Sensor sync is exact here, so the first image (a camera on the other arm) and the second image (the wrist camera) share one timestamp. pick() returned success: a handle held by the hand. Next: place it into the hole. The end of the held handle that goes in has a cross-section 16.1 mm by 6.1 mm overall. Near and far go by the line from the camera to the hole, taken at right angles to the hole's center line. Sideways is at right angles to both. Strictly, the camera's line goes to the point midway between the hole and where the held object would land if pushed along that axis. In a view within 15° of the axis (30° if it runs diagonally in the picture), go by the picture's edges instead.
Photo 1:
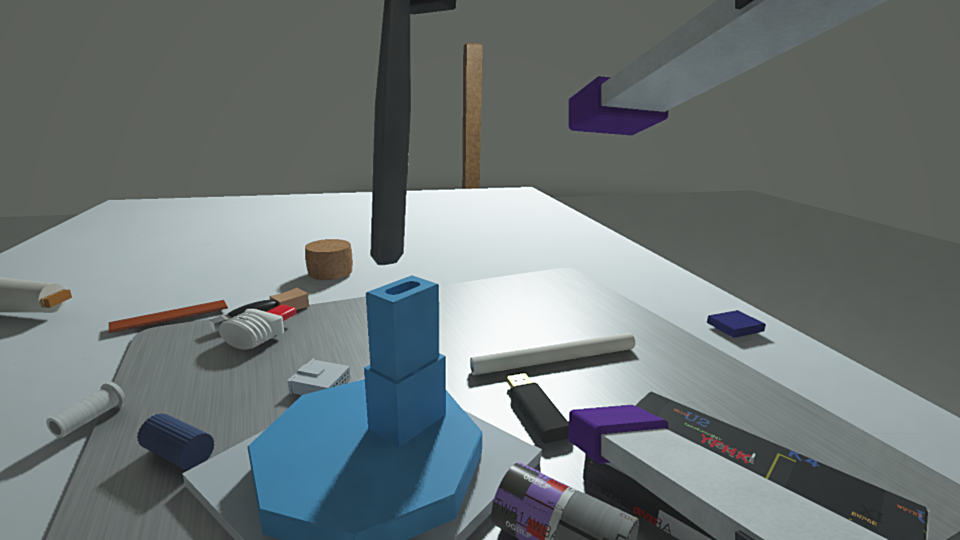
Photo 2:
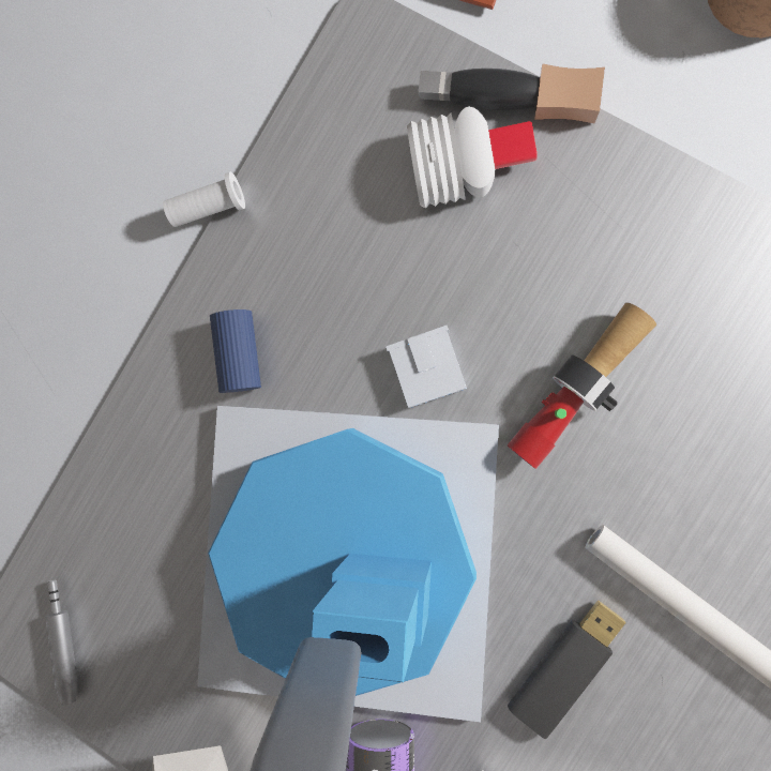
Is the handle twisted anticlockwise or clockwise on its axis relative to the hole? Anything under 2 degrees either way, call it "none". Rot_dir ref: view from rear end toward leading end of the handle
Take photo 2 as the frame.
none

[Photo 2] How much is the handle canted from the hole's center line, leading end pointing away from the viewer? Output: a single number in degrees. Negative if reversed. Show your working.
Leading end at (331, 645)
50 mm back along its center line: (307, 734)
If it were straight, that would be at (276, 734)
The difference has a component of 15.7 px toward the viewer
At about 5.16 px/mm, that's 15.7 / 5.16 = 3.0 mm
Its rear end leans asin(3.0 / 50) = 3° that way, so its leading end points away from the viewer
Final answer: 3

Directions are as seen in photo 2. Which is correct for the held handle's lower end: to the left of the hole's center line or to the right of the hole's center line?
Left

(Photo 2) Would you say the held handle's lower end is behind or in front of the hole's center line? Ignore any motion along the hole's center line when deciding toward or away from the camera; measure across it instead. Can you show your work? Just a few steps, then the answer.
Photo 2: leading end at (331, 645), hole at (357, 646)
Photo 1: leading end at (387, 263), hole at (403, 287)
Let g be the gap along the axis, d the offset away from photo 2's camera, and s the offset to the right in photo 2
s ≈ -6.2 mm
In photo 2 it looks 3.0 mm out along the axis: 0.36 g + 0.93 d + 0.04 s = 3.0
In photo 1 it looks 10.3 mm out along the axis: 0.93 g - 0.36 d + 0.11 s = 10.3
Solving: g = 11.4 mm, d = -0.9 mm
Final answer: In front

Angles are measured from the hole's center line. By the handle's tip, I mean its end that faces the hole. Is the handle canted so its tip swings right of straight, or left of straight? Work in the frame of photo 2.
Left

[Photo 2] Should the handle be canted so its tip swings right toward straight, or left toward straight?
Right
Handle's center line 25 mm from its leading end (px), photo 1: (389, 203)
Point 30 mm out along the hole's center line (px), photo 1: (400, 219)
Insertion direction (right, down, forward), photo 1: [-0.02, 0.94, 0.35]
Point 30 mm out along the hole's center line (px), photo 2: (335, 690)
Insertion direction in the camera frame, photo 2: [0.13, 0.03, 0.99]
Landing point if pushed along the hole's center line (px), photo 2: (339, 631)
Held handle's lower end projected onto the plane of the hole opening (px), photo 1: (388, 289)

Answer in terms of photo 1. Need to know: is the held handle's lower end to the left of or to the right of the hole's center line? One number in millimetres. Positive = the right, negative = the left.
-6.2
